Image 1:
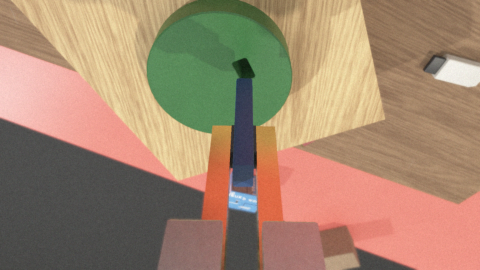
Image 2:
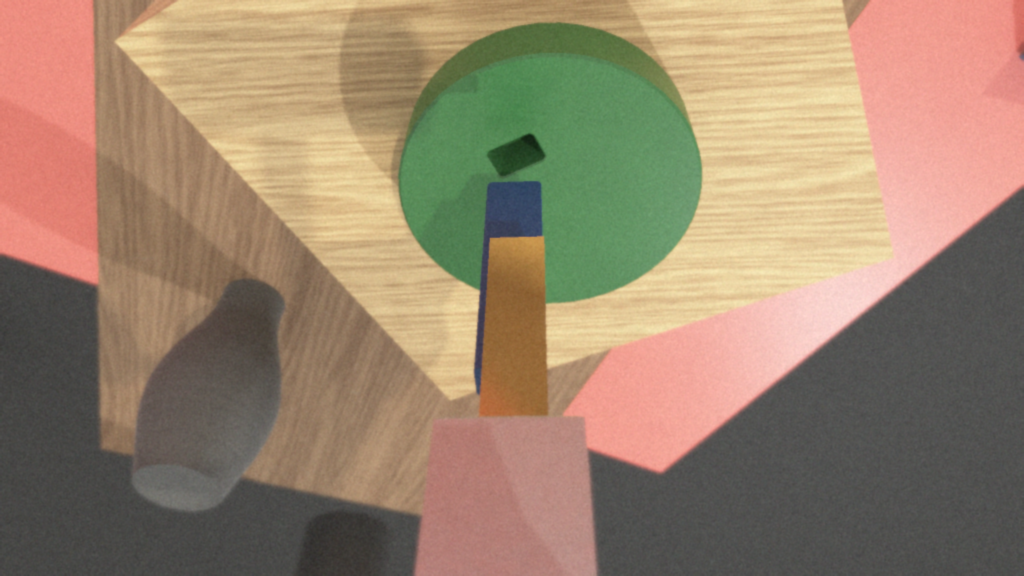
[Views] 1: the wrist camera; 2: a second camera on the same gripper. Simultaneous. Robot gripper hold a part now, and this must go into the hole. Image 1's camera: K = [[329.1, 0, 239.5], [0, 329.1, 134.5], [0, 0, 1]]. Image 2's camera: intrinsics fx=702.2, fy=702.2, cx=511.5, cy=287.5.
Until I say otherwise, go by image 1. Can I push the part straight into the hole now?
No. Turn the part 24.9 degrees counterclockwise, as seen from its back end. Then push it straight in.
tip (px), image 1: (244, 89)
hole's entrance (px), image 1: (243, 70)
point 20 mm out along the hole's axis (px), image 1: (243, 89)
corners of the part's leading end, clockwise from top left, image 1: (236, 78), (252, 78), (251, 99), (236, 99)
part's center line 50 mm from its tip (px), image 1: (243, 153)
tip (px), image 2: (514, 195)
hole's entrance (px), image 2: (515, 156)
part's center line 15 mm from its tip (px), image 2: (513, 230)
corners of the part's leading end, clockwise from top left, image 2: (486, 182), (541, 180), (541, 208), (489, 209)
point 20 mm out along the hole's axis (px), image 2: (514, 197)
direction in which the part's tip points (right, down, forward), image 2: [0.02, -0.69, 0.73]
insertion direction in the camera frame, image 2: [0.02, -0.69, 0.73]
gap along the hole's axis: 19.5 mm
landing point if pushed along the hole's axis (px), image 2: (515, 155)
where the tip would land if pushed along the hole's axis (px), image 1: (244, 70)

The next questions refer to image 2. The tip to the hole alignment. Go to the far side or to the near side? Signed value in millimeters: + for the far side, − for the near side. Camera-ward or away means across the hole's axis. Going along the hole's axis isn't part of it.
0.3

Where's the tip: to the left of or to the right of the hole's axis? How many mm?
0.0 mm
